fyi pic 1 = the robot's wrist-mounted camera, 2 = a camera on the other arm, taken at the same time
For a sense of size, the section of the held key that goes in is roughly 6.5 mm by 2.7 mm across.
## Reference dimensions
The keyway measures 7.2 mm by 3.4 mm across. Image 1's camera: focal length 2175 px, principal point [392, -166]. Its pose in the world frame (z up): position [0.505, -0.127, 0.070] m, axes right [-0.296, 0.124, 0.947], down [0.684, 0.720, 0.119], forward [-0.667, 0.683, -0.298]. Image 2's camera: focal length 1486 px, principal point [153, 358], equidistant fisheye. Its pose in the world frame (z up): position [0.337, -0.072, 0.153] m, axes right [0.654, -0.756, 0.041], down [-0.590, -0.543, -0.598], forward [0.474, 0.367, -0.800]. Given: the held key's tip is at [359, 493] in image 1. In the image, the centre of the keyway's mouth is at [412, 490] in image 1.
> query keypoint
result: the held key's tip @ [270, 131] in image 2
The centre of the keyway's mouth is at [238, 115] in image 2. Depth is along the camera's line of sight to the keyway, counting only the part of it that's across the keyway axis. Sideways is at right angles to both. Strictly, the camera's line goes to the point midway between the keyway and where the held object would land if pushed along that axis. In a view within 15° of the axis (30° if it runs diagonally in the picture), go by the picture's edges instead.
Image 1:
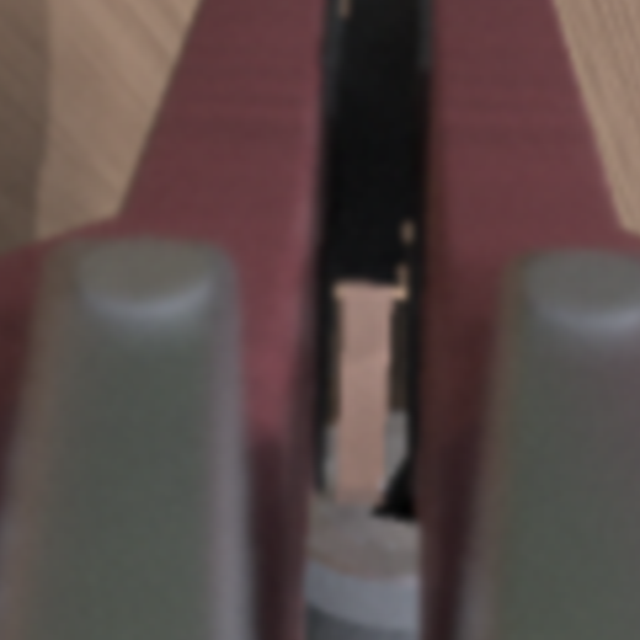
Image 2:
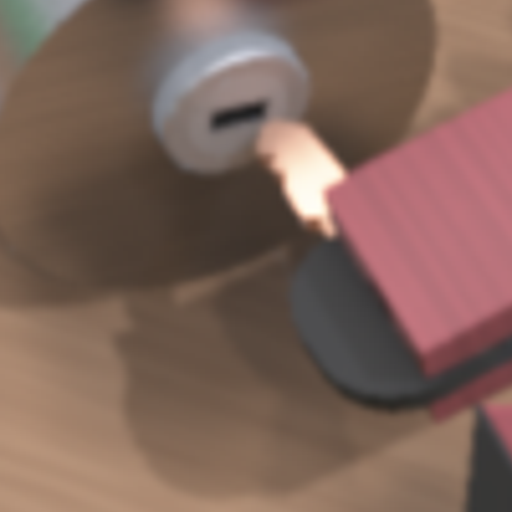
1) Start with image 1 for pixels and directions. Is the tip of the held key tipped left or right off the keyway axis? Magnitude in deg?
Left, 1°

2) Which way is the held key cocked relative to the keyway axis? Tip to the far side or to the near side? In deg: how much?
Far side, 4°

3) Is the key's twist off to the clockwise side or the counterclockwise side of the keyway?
counterclockwise

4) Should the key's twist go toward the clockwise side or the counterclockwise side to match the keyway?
clockwise

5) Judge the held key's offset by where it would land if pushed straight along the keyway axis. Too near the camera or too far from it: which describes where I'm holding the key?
Too near the camera.
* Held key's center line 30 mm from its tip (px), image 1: [377, 67]
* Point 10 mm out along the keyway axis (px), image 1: [416, 352]
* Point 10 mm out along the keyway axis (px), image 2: [275, 173]
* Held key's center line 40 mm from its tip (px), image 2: [456, 376]
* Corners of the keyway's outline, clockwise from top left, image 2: [211, 111], [268, 97], [265, 118], [209, 132]
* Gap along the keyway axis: 1.5 mm
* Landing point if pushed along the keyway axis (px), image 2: [264, 122]
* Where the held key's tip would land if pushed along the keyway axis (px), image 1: [358, 513]
